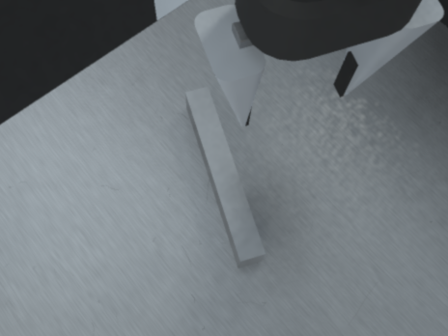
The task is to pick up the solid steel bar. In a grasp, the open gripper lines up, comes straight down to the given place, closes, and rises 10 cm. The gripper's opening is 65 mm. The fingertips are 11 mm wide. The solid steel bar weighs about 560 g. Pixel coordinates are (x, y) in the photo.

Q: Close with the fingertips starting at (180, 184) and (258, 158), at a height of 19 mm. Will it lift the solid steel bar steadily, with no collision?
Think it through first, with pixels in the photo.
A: Way in: clear.
The fingers overlap it by 7 mm from their tips.
Width at the pads: 19 mm
Once gripped, the pads press on it head-on.
Weight: about 560 g
Center of mass: (222, 174), 1 mm horizontally from the middle of where it's gripped
The pads can hold that.
Answer: Yes
